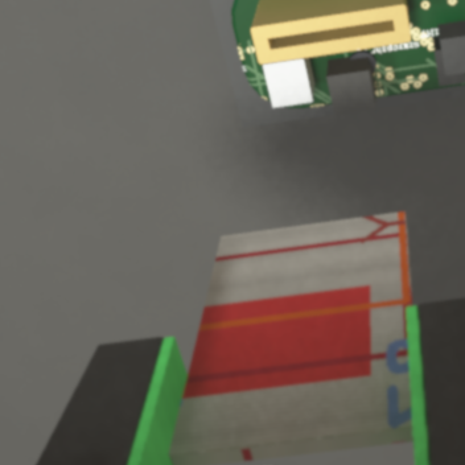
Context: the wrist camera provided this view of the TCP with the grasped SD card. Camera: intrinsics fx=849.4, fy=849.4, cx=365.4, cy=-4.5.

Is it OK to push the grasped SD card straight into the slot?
Yes. It's lined up and straight, so slide it straight in.
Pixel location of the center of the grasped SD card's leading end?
(313, 229)
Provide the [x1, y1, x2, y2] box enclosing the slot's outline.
[267, 19, 395, 49]
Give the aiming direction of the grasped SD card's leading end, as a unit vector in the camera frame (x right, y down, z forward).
[0.00, -0.40, 0.92]
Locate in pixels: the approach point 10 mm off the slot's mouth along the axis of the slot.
(328, 59)
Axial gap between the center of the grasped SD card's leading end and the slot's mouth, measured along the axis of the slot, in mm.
57 mm
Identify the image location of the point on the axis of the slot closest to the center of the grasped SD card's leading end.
(313, 229)
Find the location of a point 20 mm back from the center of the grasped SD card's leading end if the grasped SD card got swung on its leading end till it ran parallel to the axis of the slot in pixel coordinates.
(302, 350)
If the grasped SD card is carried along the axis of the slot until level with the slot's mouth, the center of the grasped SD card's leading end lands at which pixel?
(331, 35)
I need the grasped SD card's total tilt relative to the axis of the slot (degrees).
0.0
